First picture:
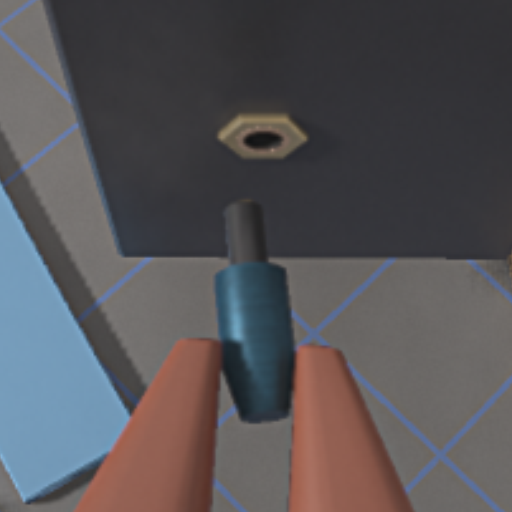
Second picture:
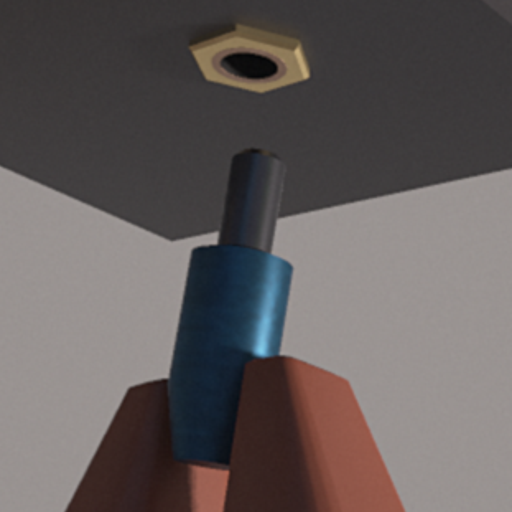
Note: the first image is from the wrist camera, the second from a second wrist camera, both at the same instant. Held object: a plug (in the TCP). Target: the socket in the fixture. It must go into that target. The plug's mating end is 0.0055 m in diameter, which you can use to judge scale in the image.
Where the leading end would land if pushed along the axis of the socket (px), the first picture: (243, 140)
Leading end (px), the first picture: (243, 205)
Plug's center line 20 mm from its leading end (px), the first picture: (256, 337)
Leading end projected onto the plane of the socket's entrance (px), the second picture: (270, 59)
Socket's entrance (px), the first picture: (263, 140)
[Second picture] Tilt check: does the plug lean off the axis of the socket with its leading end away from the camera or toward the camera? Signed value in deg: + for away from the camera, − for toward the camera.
-4
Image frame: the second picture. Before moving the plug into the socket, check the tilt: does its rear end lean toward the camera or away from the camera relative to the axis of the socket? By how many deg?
4° away
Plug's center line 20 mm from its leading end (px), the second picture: (227, 349)
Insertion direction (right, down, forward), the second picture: [0.09, -0.95, 0.29]
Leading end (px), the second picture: (260, 155)
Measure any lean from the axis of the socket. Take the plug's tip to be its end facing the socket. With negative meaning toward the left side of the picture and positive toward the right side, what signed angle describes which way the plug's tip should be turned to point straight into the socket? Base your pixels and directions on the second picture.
-3°
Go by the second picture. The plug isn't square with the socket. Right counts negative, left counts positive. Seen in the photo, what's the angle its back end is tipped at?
3°
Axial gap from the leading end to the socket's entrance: 10.7 mm
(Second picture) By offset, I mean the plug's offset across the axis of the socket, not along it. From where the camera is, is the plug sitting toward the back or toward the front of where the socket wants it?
front
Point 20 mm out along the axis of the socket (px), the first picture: (263, 265)
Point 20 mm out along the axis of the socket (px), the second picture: (229, 247)
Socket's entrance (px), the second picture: (249, 65)
